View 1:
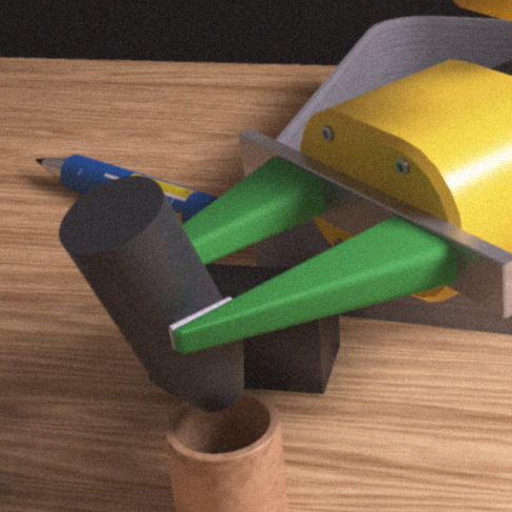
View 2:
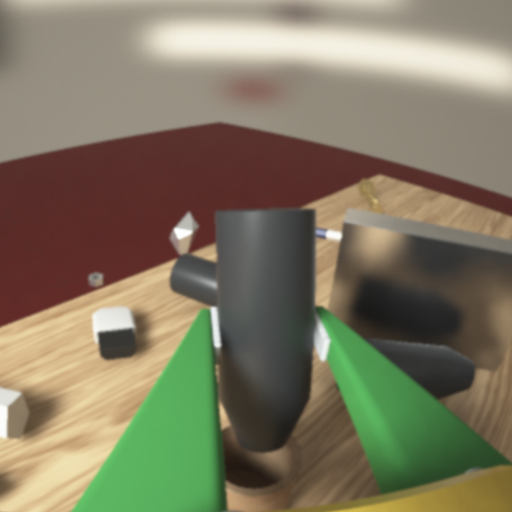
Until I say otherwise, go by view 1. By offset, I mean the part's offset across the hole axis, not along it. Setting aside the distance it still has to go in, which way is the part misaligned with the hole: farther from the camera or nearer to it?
Farther

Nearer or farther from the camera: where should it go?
nearer

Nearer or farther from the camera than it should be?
farther

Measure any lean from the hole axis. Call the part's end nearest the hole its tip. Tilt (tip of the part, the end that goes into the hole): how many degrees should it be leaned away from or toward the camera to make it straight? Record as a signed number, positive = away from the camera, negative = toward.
-12°

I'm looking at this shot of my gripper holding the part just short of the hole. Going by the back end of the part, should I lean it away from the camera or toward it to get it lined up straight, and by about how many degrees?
Away from the camera, 12°

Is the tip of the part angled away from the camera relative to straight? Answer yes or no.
yes

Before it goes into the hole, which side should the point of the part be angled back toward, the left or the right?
It should be angled back toward the left.

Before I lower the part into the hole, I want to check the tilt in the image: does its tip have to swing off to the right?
No
